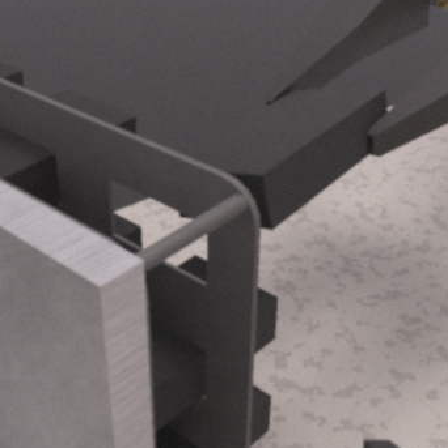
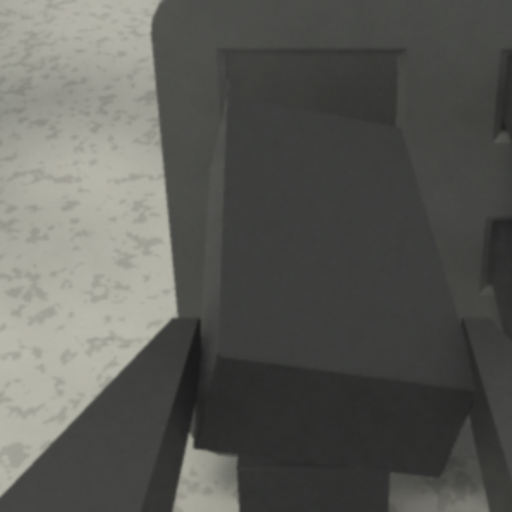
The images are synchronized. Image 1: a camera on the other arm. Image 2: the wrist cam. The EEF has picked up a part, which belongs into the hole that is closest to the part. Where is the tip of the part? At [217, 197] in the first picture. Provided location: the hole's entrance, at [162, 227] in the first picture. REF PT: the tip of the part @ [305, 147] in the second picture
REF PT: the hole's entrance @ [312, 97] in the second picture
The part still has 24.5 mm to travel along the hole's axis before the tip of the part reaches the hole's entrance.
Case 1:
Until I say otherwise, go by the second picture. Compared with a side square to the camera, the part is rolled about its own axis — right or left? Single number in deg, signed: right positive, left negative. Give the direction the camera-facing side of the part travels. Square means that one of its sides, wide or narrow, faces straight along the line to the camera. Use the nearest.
+19
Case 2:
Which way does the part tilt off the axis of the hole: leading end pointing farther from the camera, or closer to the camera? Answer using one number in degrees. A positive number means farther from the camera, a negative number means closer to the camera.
0
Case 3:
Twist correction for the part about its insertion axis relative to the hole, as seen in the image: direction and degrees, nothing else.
counterclockwise 14°
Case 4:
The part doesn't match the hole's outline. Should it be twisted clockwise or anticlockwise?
anticlockwise
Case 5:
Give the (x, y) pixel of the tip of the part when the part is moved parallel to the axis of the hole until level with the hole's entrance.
[307, 97]
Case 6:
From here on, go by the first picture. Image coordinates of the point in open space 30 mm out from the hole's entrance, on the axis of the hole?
[226, 189]
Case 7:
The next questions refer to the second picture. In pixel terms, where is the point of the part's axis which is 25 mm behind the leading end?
[312, 212]
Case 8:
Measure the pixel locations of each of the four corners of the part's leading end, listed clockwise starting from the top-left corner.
[228, 96], [398, 128], [376, 195], [212, 167]
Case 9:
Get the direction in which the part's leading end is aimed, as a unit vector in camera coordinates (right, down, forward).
[-0.08, -0.46, 0.88]
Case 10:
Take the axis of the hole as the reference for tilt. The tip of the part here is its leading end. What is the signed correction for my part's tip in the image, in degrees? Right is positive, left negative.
5°
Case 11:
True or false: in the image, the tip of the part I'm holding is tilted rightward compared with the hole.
False
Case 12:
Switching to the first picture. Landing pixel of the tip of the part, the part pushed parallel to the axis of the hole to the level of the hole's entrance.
[164, 228]
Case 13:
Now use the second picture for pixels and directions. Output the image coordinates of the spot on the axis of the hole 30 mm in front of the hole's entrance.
[310, 160]
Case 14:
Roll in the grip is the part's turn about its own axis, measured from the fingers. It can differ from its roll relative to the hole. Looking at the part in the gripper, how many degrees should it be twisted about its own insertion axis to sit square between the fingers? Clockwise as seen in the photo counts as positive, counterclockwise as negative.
-14°
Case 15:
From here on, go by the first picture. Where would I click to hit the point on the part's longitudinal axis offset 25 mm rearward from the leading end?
[261, 167]
